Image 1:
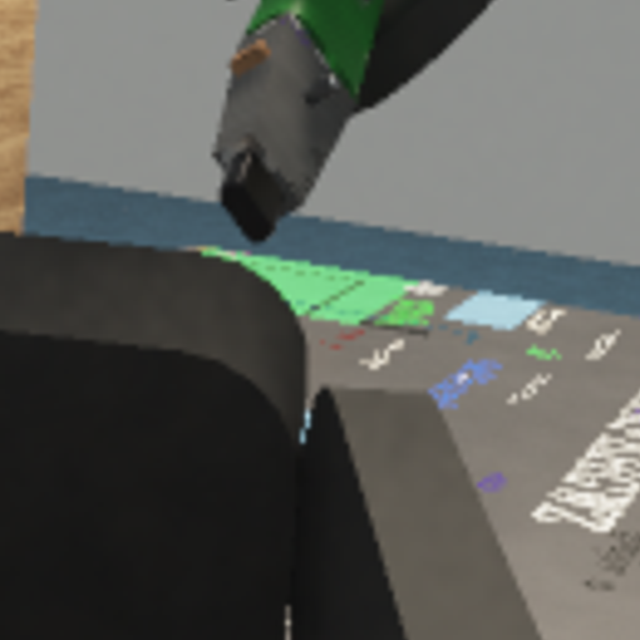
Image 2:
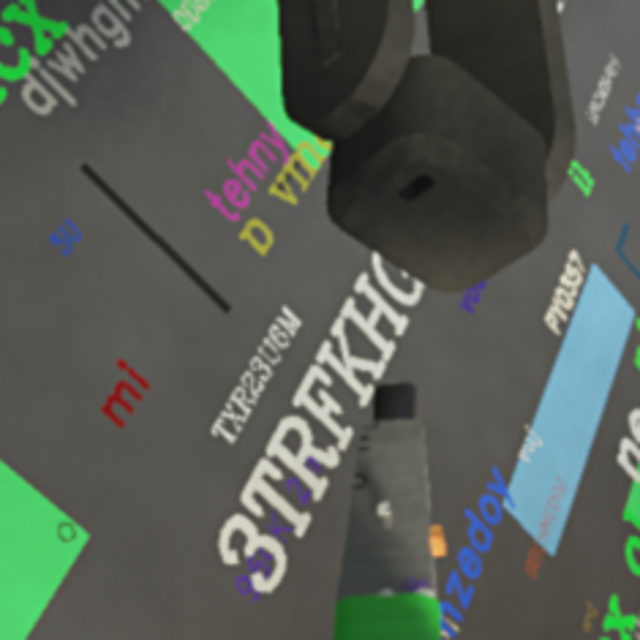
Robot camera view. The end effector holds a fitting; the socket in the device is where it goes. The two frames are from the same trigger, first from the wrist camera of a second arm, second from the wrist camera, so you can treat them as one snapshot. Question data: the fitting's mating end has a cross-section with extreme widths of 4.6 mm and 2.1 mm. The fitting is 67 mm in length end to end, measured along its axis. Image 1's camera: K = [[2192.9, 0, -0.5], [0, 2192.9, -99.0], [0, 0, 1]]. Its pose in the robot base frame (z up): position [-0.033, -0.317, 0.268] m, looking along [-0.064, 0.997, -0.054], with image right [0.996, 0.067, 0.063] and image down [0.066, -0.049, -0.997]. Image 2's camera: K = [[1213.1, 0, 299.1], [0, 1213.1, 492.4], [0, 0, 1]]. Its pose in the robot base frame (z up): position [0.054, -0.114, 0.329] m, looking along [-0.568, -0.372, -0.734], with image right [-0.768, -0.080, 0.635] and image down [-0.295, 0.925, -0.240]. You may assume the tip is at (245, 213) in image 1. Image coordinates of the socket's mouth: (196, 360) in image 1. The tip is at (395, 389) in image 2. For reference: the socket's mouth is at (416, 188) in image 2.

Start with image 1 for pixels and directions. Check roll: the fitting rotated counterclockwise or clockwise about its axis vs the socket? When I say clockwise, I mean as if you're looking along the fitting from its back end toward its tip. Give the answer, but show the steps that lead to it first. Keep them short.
Across its tip, its midline runs from (225, 185) to (265, 241)
Matched to the socket, that would run from (247, 180) to (243, 245)
So it's rolled about 39° clockwise
Answer: Clockwise

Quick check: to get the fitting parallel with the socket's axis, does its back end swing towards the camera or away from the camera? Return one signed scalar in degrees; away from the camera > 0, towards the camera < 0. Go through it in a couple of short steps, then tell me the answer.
Tip at (245, 213)
30 mm back along its center line: (300, 66)
If it were straight, that would be at (269, 98)
The difference has a component of 39.0 px towards the camera
At about 12.33 px/mm, that's 39.0 / 12.33 = 3.2 mm
Its back end leans asin(3.2 / 30) = 6° that way, so its tip points away from the camera
Answer: +6

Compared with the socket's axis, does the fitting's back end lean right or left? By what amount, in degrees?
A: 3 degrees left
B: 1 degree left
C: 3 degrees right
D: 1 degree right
C

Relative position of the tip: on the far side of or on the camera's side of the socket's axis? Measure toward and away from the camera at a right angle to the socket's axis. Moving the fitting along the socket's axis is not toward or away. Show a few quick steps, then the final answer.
Image 1: tip at (245, 213), socket at (196, 360)
Image 2: tip at (395, 389), socket at (416, 188)
Let g be the gap along the axis, d the offset away from image 1's camera, and s the offset to the right in image 1
s ≈ 1.0 mm
In image 1 it looks 10.0 mm out along the axis: 0.37 g - 0.93 d + 0.01 s = 10.0
In image 2 it looks 21.2 mm out along the axis: 0.7 g + 0.58 d - 0.41 s = 21.2
Solving: g = 29.9 mm, d = 1.2 mm
Answer: Far side

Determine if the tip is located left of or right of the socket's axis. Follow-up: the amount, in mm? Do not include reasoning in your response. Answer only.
Right, 1.0 mm

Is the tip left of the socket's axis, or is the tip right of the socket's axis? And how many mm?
Right, 1.0 mm
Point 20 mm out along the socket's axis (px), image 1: (223, 240)
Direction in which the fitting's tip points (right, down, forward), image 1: [-0.25, 0.25, -0.94]
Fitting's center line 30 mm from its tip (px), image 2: (387, 626)
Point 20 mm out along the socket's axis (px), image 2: (411, 317)
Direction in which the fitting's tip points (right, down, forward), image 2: [0.07, -0.79, 0.61]
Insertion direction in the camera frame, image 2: [0.08, -0.86, 0.51]
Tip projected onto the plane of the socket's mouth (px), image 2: (404, 189)
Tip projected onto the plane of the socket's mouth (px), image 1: (210, 384)

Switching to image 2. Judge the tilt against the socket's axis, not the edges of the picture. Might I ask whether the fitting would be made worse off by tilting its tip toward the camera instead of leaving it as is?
No

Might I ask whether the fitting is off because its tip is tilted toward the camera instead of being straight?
No
